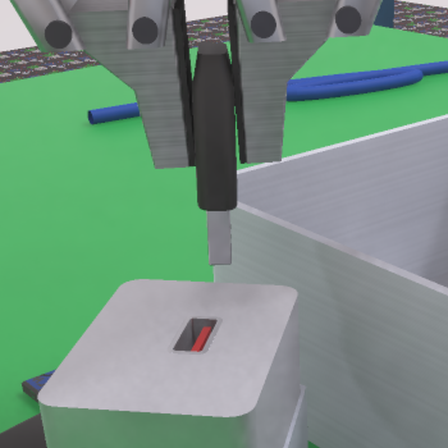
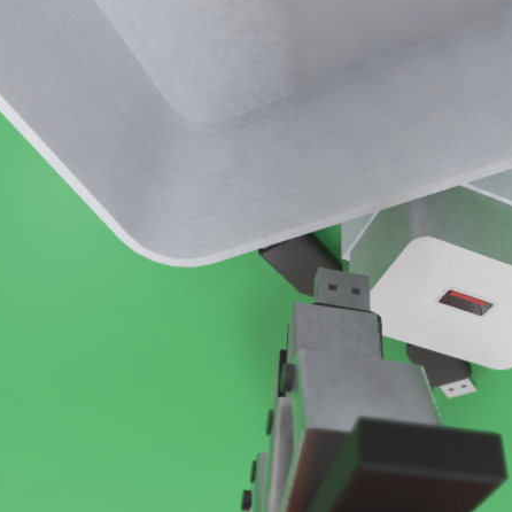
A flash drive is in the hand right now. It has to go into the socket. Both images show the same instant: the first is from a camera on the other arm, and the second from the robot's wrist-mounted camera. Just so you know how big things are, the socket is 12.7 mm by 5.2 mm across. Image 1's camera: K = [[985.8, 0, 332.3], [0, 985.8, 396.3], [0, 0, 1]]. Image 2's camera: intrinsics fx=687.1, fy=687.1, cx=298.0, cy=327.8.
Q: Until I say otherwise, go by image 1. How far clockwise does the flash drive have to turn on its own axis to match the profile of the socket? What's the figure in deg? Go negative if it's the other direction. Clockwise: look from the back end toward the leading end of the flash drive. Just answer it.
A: +12
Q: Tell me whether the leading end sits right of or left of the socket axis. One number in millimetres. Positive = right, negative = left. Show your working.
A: Leading end at (220, 254), socket at (195, 334)
Gap along the axis ≈ 2.1 mm
Pushed straight in, it lands at (221, 263)
Its miss has a component of 30.6 px right
Scale that way ≈ 5.24 px/mm
Offset = 30.6 / 5.24 = 5.8 mm
Final answer: +5.8
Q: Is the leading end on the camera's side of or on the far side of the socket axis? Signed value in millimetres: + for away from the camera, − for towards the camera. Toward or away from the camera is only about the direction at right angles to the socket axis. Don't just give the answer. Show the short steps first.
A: Image 1: leading end at (220, 254), socket at (195, 334)
Image 2: leading end at (341, 277), socket at (466, 303)
Let g be the gap along the axis, d the offset away from image 1's camera, and s the offset to the right in image 1
s ≈ 5.8 mm
In image 1 it looks 15.9 mm out along the axis: 0.89 g + 0.45 d - 0.01 s = 15.9
In image 2 it looks -26.4 mm across the axis (right is positive): -0.91 d + 0.41 s = -26.4
Solving: g = 1.9 mm, d = 31.6 mm
Final answer: +31.6
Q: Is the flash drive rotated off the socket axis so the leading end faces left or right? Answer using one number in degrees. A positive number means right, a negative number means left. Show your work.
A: Leading end at (220, 254)
30 mm back along its center line: (214, 106)
If it were straight, that would be at (209, 106)
The difference has a component of 4.7 px right
At about 5.3 px/mm, that's 4.7 / 5.3 = 0.9 mm
Its back end leans asin(0.9 / 30) = 2° that way, so its leading end points left
Final answer: -2
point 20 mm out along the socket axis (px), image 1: (186, 228)
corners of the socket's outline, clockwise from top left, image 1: (190, 318), (218, 319), (201, 352), (172, 350)
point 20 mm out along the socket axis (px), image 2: (476, 371)
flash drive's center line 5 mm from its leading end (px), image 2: (341, 293)
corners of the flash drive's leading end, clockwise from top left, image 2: (318, 266), (370, 275), (364, 288), (314, 279)
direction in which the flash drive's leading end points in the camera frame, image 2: [0.05, -0.77, 0.64]
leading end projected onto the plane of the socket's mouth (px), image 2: (341, 270)
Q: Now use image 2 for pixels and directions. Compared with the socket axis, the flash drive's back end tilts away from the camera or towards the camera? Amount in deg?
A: 2 degrees towards
